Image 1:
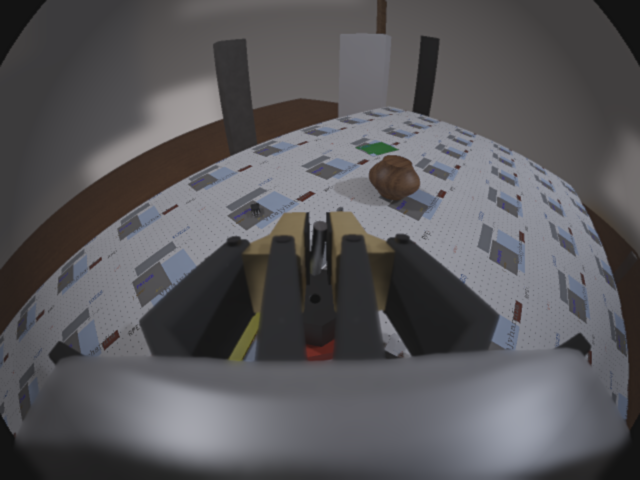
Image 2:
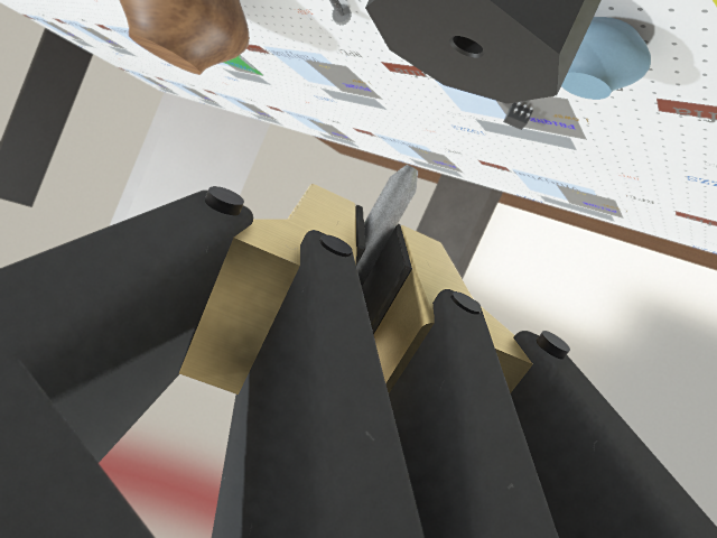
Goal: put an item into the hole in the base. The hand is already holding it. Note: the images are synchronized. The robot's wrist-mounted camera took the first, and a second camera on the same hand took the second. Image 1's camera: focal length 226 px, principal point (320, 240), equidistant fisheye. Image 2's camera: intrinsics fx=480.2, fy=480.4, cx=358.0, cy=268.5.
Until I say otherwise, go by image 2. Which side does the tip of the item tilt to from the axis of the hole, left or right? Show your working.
Tip at (412, 168)
20 mm back along its center line: (361, 256)
If it were straight, that would be at (370, 261)
The difference has a component of 9.6 px left
At about 5.02 px/mm, that's 9.6 / 5.02 = 1.9 mm
Its tail end leans asin(1.9 / 20) = 5° that way, so its tip points right
Answer: Right
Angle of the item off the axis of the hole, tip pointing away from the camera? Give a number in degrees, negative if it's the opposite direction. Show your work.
If it were straight, the item would be seen about 80° from end-on
It's seen about 79° from end-on
Its tail end leans 80 - 79 = 1° toward the camera, so its tip points away from the camera
Answer: 1
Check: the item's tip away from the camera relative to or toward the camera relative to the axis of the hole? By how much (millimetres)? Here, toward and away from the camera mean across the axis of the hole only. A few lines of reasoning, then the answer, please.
Image 2: tip at (412, 168), hole at (466, 47)
Image 1: tip at (314, 274), hole at (315, 298)
Let g be the gap along the axis, d the offset away from image 2's camera, and s the offset to the right in image 2
s ≈ 0.0 mm
In image 2 it looks 23.2 mm out along the axis: 0.92 g + 0.4 d = 23.2
In image 1 it looks 11.9 mm out along the axis: 0.51 g + 0.85 d - 0.16 s = 11.9
Solving: g = 25.9 mm, d = -1.5 mm
Answer: Toward, 1.5 mm
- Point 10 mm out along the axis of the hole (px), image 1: (314, 289)
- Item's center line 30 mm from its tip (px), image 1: (320, 229)
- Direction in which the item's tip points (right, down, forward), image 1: [-0.09, 0.72, 0.69]
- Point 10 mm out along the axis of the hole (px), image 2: (445, 94)
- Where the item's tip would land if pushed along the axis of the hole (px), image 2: (468, 43)
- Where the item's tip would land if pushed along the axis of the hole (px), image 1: (315, 300)
